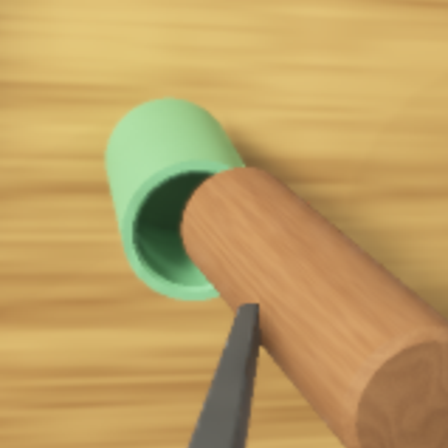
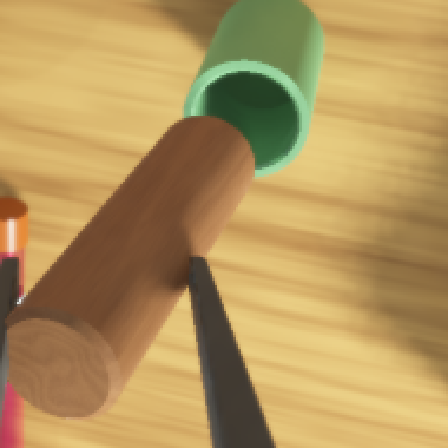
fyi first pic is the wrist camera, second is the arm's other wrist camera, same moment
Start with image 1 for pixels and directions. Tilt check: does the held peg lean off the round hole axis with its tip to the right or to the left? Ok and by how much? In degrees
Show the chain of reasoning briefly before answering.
Tip at [237, 222]
50 mm back along its center line: [378, 363]
If it were straight, that would be at [311, 375]
The difference has a component of 66.0 px to the right
At about 9.3 px/mm, that's 66.0 / 9.3 = 7.1 mm
Its tail end leans asin(7.1 / 50) = 8° that way, so its tip points to the left
So: Left, 8°

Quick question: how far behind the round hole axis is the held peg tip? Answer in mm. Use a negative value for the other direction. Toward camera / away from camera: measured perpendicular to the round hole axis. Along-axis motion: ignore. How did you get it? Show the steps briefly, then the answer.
Image 1: tip at [237, 222], round hole at [197, 231]
Image 2: tip at [208, 159], round hole at [245, 121]
Let g be the gap along the axis, d the offset away from image 1's camera, and s the offset to the right in image 1
s ≈ 5.9 mm
In image 1 it looks 0.8 mm out along the axis: 0.35 g + 0.93 d - 0.04 s = 0.8
In image 2 it looks 7.9 mm out along the axis: 0.42 g - 0.77 d + 0.48 s = 7.9
Solving: g = 8.3 mm, d = -2.0 mm
So: -2.0
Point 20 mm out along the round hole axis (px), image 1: [216, 281]
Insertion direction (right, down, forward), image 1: [-0.27, -0.36, 0.89]
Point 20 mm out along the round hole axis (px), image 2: [228, 172]
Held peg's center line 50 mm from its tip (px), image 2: [90, 319]
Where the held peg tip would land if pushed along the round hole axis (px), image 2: [215, 138]
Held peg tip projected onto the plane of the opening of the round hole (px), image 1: [228, 204]
